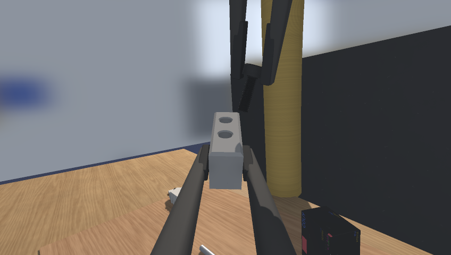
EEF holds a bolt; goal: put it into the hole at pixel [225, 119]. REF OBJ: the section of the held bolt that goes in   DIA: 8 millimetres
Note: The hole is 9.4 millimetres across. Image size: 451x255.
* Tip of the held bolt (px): (242,111)
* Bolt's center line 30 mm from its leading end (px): (254,69)
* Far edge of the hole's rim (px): (225,117)
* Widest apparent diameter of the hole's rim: 12 px
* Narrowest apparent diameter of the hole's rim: 6 px
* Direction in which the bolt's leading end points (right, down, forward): [-0.26, 0.94, 0.22]
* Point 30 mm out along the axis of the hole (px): (226,81)
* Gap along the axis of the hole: 10.4 mm
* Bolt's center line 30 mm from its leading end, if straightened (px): (245,68)
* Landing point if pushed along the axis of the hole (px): (241,124)
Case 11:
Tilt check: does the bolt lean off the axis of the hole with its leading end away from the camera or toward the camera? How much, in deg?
Toward, 16 deg
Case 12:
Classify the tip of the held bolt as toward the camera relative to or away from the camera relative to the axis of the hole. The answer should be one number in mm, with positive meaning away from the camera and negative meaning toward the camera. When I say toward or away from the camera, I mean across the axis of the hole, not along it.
-6.0
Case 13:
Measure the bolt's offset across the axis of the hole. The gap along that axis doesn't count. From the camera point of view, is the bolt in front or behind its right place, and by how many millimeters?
In front, 6.0 mm
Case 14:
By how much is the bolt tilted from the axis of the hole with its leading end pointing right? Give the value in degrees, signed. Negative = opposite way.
-13
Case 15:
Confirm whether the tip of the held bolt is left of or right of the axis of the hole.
Right
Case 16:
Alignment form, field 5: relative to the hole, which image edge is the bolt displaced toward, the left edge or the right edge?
Right edge
